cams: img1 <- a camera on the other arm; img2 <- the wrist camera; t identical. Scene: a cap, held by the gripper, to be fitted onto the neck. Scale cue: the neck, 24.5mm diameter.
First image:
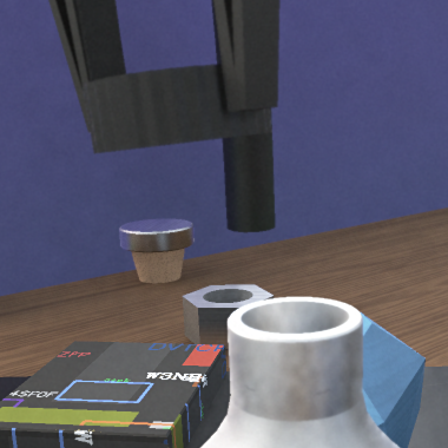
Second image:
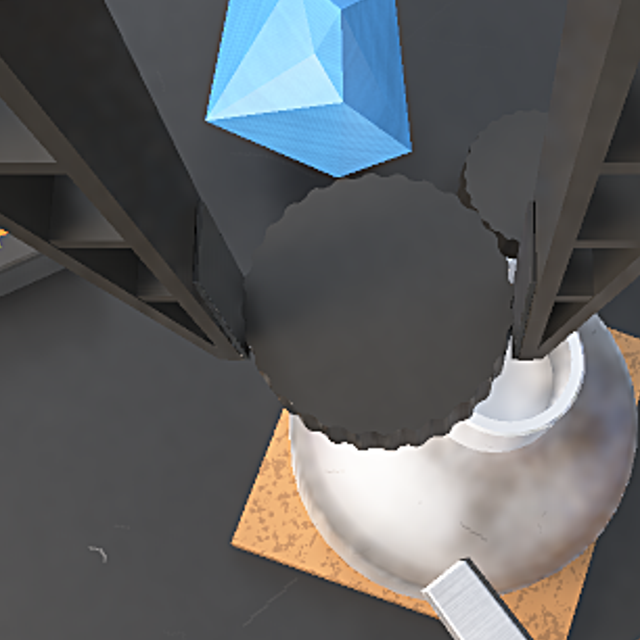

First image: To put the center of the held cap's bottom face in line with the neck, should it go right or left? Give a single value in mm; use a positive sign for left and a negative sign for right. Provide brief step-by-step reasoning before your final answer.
Bottom at [184, 142], neck at [295, 316]
Gap along the axis ≈ 30.7 mm
Pushed straight on, it lands at [193, 303]
Its miss has a component of 100.7 px left
Scale that way ≈ 5.36 px/mm
Offset = 100.7 / 5.36 = 18.8 mm
Answer: -18.8
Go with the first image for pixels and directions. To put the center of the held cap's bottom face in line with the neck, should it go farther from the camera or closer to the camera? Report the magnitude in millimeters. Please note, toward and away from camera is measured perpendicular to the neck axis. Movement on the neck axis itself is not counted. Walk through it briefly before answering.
The first image: bottom at [184, 142], neck at [295, 316]
The second image: bottom at [383, 326], neck at [507, 357]
Let g be the gap along the axis, d the offset away from the first image's camera, and s the offset to the right in the first image
s ≈ -18.8 mm
In the first image it looks 32.0 mm out along the axis: 0.95 g + 0.31 d + 0.02 s = 32.0
In the second image it looks -15.4 mm across the axis (right is positive): -0.96 d + 0.27 s = -15.4
Solving: g = 30.6 mm, d = 10.8 mm
Answer: 10.8 mm closer
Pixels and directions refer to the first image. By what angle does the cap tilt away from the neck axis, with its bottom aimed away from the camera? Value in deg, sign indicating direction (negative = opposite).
-4
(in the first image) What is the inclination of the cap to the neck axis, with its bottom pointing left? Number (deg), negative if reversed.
-5
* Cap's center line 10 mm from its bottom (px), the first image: [176, 86]
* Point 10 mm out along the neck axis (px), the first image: [294, 262]
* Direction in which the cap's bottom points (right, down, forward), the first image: [0.12, 0.97, 0.19]
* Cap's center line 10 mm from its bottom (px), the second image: [378, 304]
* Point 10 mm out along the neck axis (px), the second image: [518, 341]
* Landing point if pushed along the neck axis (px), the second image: [369, 380]
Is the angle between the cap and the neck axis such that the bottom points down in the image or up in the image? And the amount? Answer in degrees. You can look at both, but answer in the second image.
0°
